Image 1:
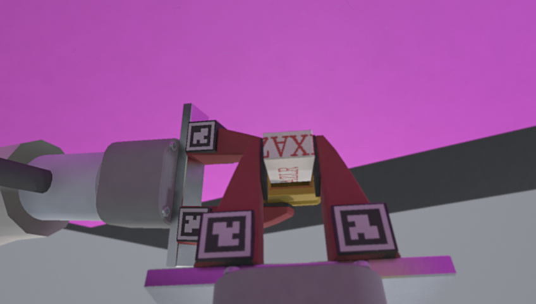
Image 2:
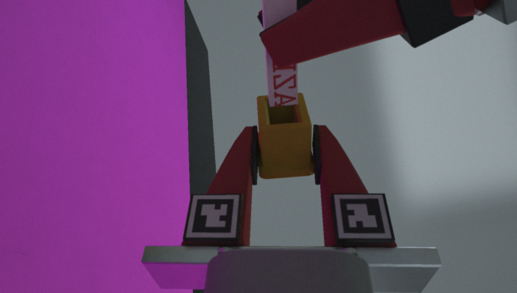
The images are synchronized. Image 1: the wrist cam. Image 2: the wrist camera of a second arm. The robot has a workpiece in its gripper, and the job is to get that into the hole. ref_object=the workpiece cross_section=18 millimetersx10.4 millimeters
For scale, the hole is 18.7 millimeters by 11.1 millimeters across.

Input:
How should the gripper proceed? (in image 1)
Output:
It's lined up and straight, so guide it straight in.
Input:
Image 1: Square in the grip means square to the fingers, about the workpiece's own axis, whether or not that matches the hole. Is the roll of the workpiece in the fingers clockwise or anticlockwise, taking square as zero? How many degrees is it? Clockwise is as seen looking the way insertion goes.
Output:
0 deg
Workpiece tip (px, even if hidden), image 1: x=289, y=171
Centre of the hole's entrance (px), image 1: x=290, y=174
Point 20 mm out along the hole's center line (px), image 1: x=289, y=163
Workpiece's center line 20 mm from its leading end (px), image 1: x=289, y=159
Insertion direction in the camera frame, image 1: [0.07, 0.29, 0.95]
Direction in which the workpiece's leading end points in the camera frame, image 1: [0.07, 0.29, 0.95]
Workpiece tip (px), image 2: x=281, y=95
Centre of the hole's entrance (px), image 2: x=282, y=109
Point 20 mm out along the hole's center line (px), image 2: x=280, y=62
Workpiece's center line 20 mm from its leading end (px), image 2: x=279, y=44
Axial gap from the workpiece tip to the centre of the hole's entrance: 6.5 mm
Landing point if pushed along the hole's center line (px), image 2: x=282, y=109
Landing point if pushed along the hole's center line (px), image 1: x=290, y=174
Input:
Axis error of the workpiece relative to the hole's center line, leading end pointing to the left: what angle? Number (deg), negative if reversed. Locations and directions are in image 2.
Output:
0
